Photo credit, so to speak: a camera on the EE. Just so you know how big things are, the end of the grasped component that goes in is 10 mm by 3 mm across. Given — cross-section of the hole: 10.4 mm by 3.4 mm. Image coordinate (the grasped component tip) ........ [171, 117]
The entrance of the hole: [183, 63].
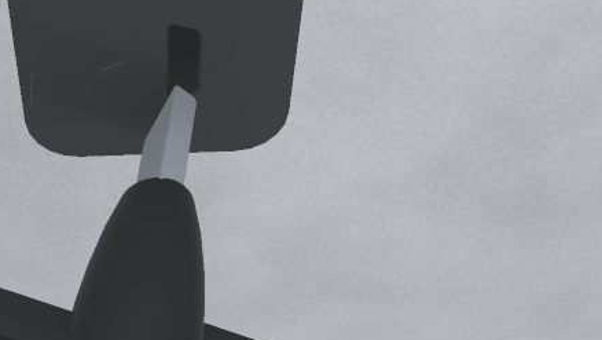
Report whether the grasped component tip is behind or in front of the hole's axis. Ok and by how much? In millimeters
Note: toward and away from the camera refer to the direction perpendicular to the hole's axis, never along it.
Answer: behind, 6 mm
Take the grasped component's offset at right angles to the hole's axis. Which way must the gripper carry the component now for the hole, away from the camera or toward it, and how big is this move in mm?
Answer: Toward the camera, 6 mm.
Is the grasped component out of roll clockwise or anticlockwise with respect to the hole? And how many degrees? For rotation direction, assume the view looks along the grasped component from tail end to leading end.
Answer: clockwise, 22 degrees
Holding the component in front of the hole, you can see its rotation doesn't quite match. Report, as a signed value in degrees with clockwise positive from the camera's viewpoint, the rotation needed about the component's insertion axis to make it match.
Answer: -22 degrees
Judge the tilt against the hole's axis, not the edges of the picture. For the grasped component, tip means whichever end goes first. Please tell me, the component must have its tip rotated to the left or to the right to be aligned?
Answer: To the left.
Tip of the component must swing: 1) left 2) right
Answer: 1
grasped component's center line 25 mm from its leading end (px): [141, 292]
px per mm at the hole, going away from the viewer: 7.1
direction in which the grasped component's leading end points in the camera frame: [0.12, -0.81, 0.58]
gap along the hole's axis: 2 mm
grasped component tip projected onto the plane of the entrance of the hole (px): [170, 105]
